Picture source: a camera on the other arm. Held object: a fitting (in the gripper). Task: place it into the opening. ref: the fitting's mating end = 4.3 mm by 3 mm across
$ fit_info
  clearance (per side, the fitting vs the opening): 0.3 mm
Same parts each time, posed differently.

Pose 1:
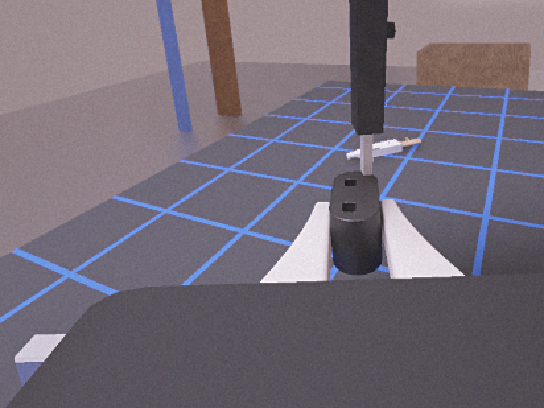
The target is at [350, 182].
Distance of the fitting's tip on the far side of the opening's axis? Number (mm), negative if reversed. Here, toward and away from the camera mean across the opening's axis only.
1

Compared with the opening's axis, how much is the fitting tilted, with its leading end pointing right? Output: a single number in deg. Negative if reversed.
-3

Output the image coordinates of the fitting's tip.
[366, 171]

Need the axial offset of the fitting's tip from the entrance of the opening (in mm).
3

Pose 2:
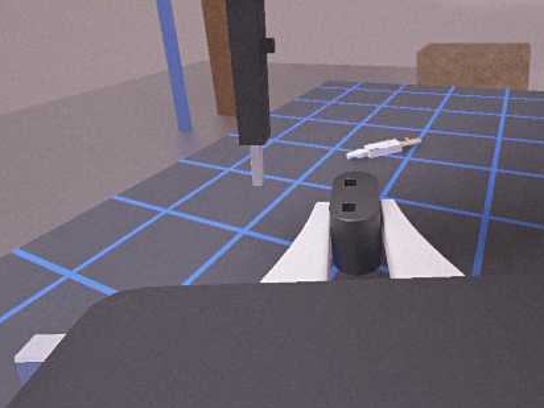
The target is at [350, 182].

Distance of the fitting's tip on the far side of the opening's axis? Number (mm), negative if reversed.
6

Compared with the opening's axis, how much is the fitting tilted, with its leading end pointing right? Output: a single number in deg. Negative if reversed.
-3

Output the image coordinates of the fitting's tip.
[258, 183]

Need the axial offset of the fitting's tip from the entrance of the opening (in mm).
0

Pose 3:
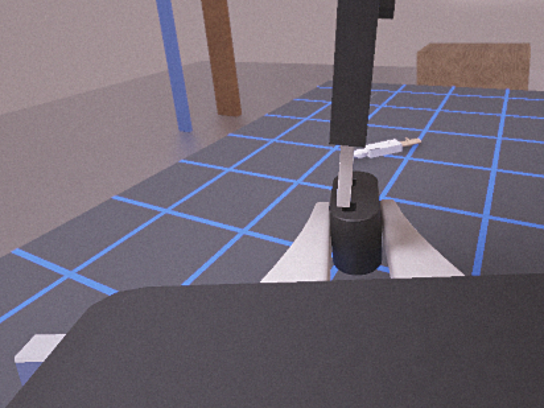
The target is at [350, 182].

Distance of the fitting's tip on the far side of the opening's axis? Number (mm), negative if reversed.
-33

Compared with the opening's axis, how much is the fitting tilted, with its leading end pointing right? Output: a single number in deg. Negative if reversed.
-8

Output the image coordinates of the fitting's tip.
[343, 203]

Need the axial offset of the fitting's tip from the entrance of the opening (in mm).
11

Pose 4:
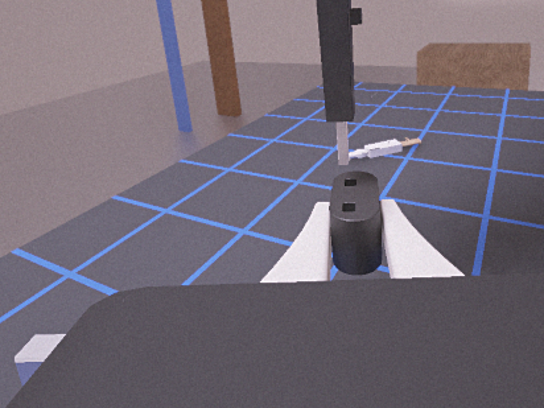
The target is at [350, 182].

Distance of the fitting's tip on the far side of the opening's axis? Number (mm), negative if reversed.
0

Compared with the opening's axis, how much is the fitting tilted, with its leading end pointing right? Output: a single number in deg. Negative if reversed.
0

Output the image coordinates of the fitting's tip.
[344, 162]

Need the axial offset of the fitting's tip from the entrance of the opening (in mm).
7

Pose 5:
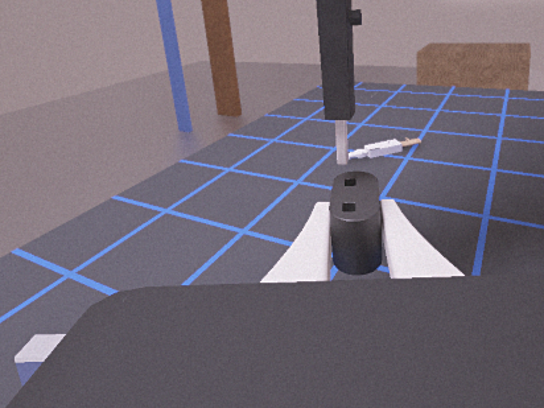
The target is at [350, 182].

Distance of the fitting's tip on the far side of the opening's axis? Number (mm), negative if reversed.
1

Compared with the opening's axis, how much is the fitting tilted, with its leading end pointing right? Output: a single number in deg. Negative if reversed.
0

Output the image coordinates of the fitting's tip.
[342, 161]

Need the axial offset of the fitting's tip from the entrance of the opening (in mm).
7

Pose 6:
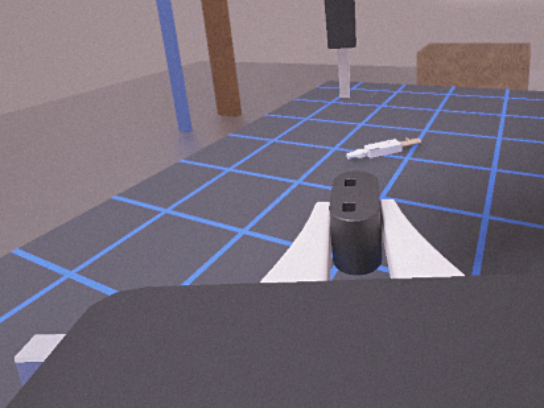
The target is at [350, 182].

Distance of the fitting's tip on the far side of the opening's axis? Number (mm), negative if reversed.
0

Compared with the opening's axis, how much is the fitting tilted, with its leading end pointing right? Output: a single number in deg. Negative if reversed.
0

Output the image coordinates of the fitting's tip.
[345, 96]

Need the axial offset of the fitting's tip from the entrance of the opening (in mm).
29

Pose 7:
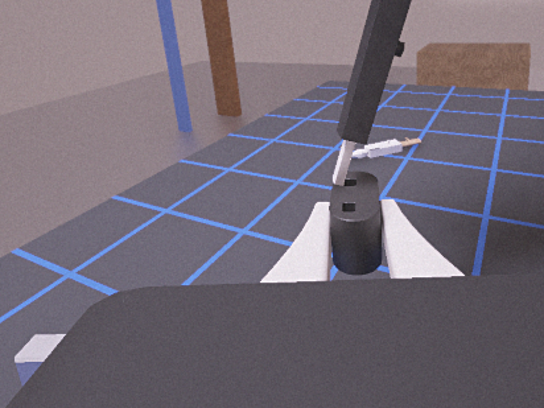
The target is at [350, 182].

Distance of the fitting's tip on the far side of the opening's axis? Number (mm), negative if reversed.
-2

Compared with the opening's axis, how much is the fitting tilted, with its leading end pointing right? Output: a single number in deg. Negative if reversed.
-19

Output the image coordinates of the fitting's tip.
[337, 182]

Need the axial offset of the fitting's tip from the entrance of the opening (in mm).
1

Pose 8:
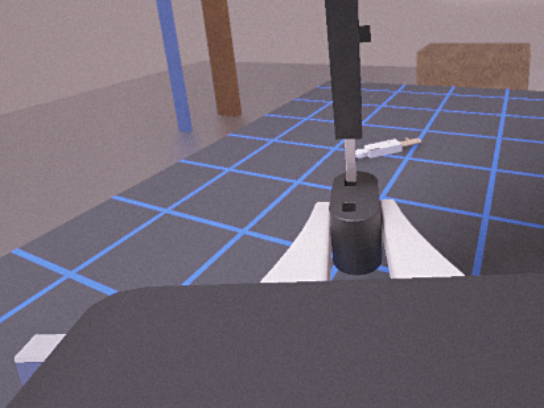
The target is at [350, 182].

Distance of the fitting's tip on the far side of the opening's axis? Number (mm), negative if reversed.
-2

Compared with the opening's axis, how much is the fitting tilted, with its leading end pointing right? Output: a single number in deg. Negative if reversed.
0

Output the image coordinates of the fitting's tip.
[351, 178]

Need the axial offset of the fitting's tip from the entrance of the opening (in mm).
2
